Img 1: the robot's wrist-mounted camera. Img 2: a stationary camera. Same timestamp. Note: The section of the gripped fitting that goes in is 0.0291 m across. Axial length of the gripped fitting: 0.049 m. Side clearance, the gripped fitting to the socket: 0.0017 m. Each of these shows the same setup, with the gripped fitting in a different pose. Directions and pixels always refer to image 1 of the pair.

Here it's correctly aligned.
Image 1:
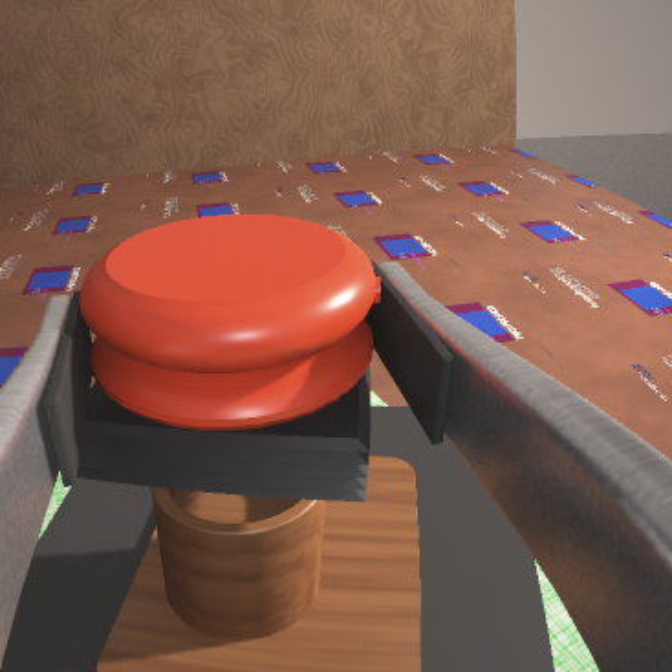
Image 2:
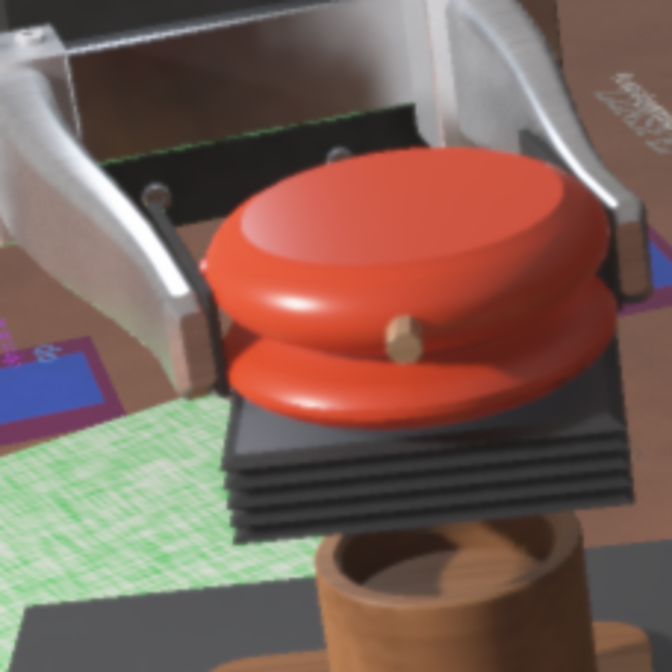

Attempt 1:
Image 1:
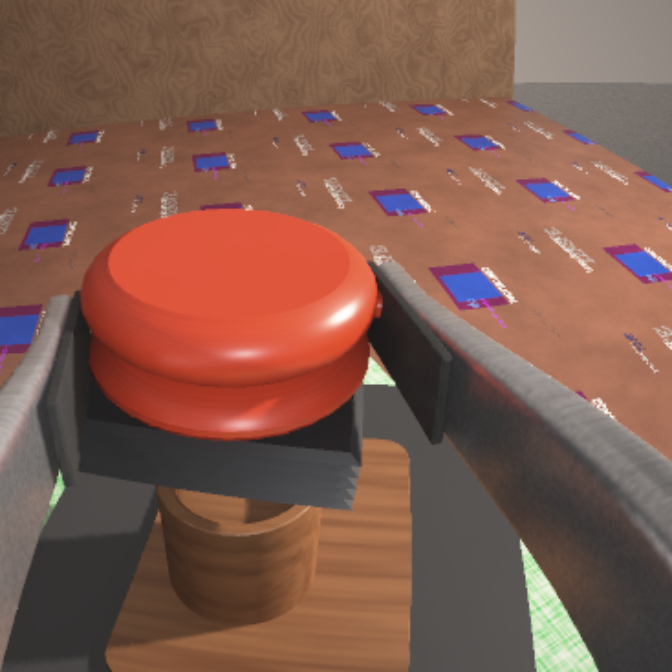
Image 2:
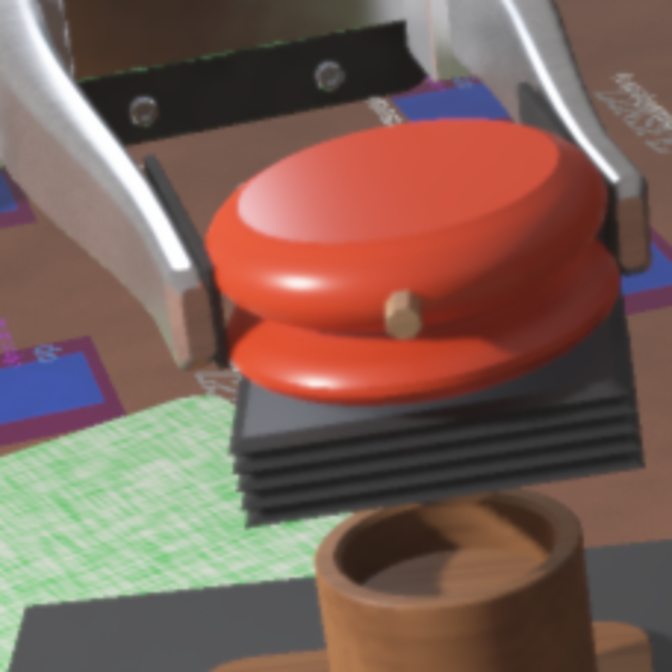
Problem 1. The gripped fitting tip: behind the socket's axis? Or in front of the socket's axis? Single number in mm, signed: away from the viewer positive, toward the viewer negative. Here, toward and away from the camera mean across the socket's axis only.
-0.8
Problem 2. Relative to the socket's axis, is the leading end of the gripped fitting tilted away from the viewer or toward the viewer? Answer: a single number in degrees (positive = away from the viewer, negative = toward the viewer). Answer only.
0
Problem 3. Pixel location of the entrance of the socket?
[239, 470]
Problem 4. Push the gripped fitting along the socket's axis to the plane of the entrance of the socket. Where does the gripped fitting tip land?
[228, 473]

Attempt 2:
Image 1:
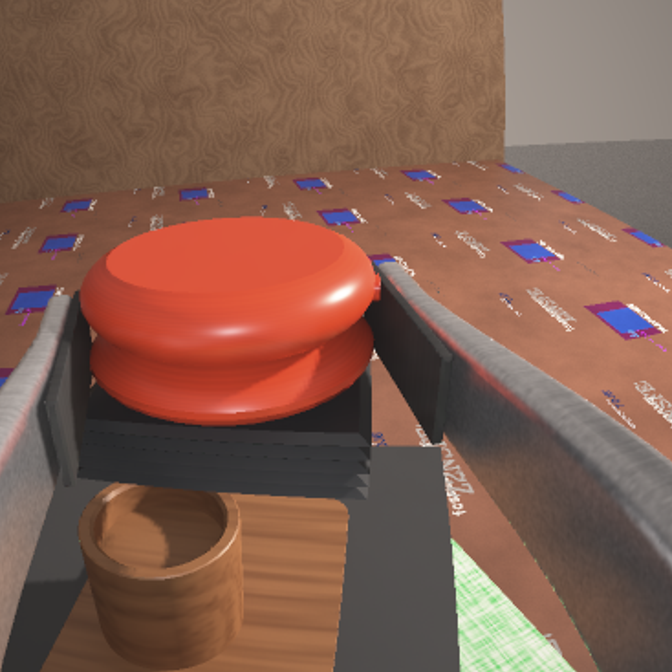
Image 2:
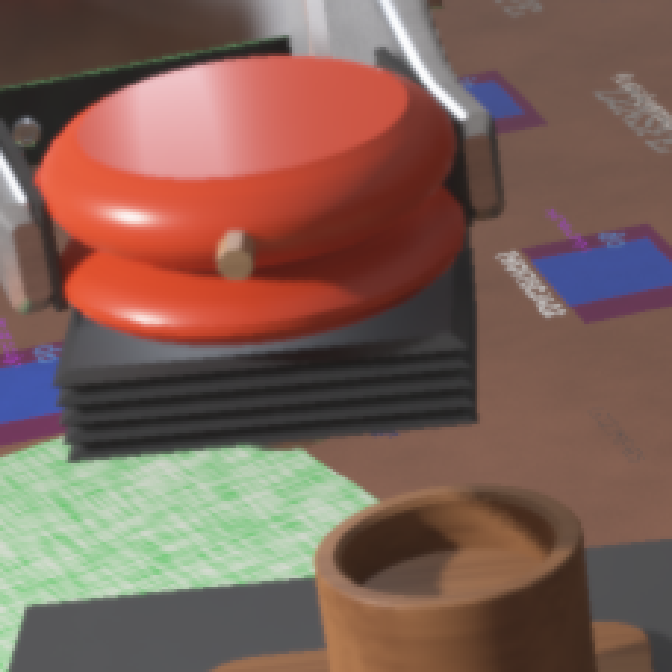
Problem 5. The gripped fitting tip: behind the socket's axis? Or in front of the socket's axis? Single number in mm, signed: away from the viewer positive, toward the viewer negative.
-5.7
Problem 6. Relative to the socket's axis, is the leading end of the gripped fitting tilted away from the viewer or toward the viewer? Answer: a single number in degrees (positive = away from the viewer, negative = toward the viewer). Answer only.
-2
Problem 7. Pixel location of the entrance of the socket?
[158, 519]
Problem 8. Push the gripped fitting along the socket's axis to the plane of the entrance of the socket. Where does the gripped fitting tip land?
[240, 526]

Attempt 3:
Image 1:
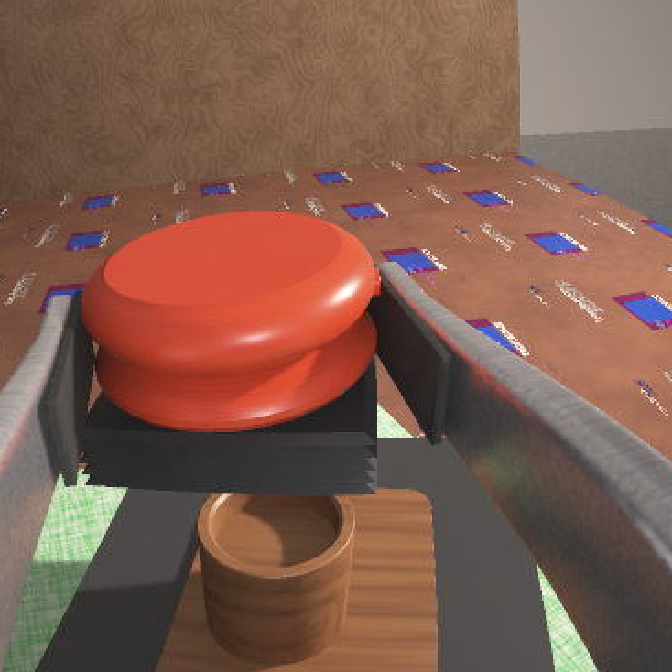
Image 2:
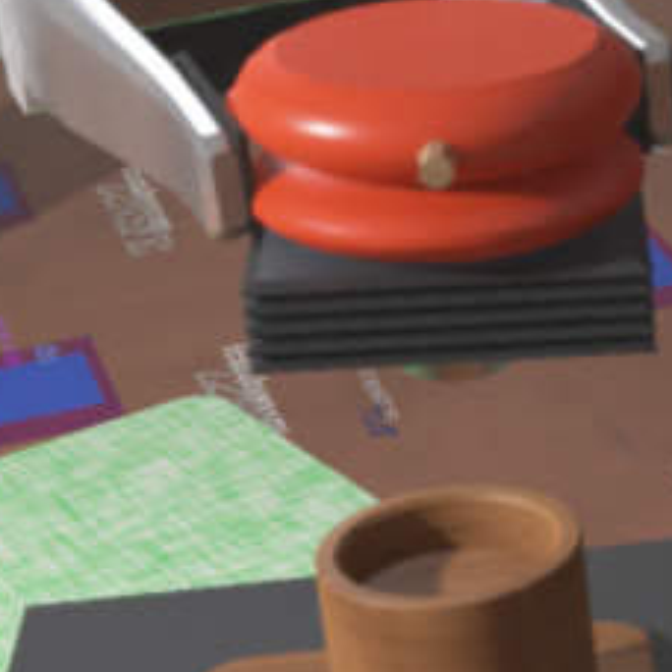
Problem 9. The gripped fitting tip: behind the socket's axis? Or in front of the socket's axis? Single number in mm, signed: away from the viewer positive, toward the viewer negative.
-5.2
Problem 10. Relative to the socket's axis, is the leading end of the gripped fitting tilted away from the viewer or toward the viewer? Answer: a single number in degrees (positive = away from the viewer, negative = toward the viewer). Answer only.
1
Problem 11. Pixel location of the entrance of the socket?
[275, 518]
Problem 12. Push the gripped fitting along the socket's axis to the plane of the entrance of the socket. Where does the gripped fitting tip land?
[253, 533]
